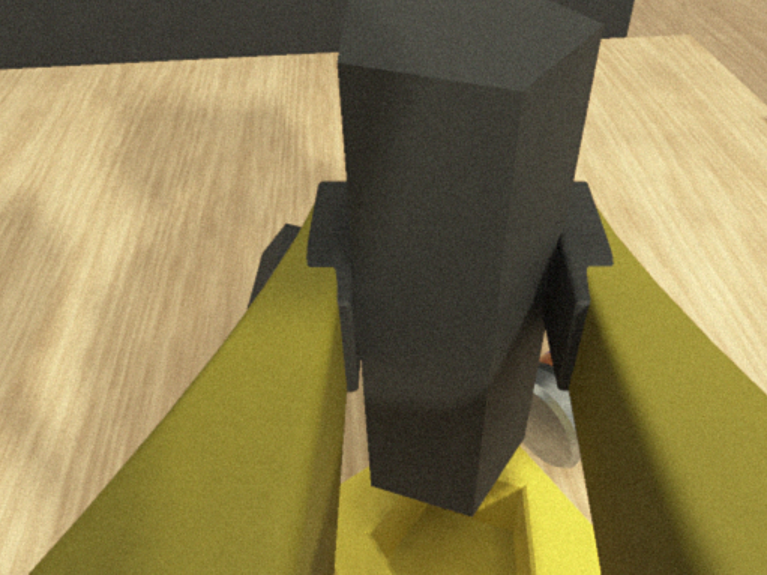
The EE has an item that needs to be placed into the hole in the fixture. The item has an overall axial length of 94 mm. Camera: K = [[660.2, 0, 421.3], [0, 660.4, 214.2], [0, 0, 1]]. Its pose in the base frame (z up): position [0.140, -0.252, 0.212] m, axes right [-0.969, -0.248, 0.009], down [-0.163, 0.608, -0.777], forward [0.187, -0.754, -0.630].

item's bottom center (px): (440, 438)
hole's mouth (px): (457, 532)
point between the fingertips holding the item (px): (451, 225)
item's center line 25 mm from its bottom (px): (444, 366)
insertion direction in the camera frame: [-0.01, 0.78, 0.63]
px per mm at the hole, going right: 4.3
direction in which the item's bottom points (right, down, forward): [-0.01, 0.77, 0.64]
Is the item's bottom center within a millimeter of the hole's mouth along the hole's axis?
no
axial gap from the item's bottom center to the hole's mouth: 2.71 cm
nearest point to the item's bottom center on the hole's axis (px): (462, 470)
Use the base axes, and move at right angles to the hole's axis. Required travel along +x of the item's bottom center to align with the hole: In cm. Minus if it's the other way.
-0.61
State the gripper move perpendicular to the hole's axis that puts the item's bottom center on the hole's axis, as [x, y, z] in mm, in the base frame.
[-6.1, 6.1, 0.0]
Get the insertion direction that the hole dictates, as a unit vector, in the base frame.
[0.00, 0.00, -1.00]
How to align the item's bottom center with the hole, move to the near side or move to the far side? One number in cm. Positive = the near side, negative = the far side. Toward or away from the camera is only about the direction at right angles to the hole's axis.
0.70
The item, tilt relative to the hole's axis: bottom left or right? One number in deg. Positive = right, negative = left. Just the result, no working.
0
